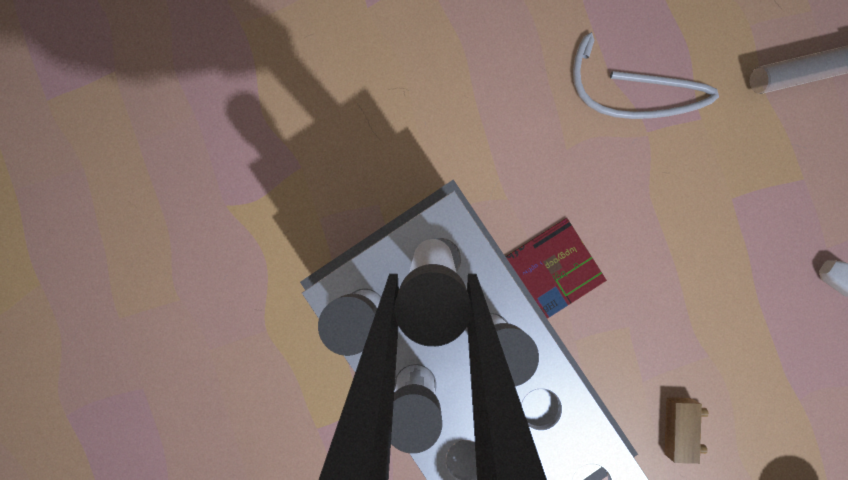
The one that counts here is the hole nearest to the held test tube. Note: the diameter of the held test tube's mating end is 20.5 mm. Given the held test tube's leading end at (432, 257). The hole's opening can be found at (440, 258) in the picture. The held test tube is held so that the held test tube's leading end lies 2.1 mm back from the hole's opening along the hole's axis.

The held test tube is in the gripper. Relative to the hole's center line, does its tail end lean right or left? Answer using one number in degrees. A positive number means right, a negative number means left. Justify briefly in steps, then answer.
Tip at (432, 257)
50 mm back along its center line: (432, 277)
If it were straight, that would be at (435, 259)
The difference has a component of 2.4 px left
At about 2.36 px/mm, that's 2.4 / 2.36 = 1.0 mm
Its tail end leans asin(1.0 / 50) = 1° that way, so its tip points right
So: -1
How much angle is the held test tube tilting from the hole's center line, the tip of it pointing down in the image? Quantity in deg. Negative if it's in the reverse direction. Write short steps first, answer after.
Tip at (432, 257)
50 mm back along its center line: (432, 277)
If it were straight, that would be at (435, 259)
The difference has a component of 19.0 px down in the image
At about 2.36 px/mm, that's 19.0 / 2.36 = 8.1 mm
Its tail end leans asin(8.1 / 50) = 9° that way, so its tip points up in the image
So: -9
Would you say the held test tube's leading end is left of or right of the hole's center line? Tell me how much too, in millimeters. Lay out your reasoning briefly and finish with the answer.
Tip at (432, 257), hole at (440, 258)
Gap along the axis ≈ 2.1 mm
Pushed straight in, it lands at (432, 257)
Its miss has a component of 7.4 px left
Scale that way ≈ 1.85 px/mm
Offset = 7.4 / 1.85 = 4.0 mm
So: Left, 4.0 mm
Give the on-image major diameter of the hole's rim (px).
39 px
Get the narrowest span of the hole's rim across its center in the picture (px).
39 px
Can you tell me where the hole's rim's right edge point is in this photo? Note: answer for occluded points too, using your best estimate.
(459, 258)
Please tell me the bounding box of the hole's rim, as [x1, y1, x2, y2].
[420, 239, 459, 278]
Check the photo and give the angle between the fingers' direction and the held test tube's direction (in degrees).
28 degrees
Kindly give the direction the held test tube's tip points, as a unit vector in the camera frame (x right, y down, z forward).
[0.00, -0.14, 0.99]
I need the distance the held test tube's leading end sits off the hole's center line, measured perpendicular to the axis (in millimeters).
4.0 mm
